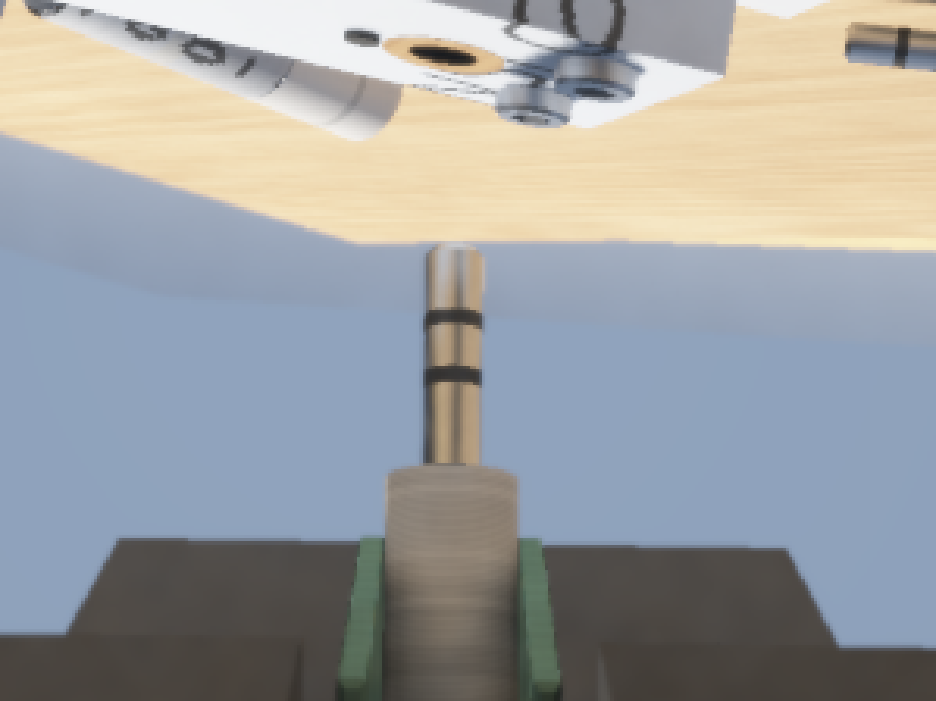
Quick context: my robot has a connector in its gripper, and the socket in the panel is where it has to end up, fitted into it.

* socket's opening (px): [443, 54]
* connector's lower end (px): [453, 248]
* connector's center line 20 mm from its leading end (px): [450, 582]
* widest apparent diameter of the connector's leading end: 41 px
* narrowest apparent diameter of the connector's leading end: 13 px
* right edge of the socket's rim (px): [477, 60]
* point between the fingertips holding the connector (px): [449, 689]
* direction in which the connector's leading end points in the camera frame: [0.02, -0.95, 0.31]
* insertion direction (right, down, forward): [0.16, -0.97, 0.15]
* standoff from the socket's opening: 9 mm
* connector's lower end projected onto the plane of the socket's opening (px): [477, 102]
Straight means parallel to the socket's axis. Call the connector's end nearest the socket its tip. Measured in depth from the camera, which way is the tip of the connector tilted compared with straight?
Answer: Away from the camera
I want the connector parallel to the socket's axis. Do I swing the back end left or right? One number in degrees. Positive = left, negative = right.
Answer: 8
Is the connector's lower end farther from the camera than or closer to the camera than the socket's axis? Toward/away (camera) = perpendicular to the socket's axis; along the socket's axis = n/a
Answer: farther
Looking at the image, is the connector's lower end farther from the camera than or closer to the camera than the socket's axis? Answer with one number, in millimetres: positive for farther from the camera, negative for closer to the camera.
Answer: 10
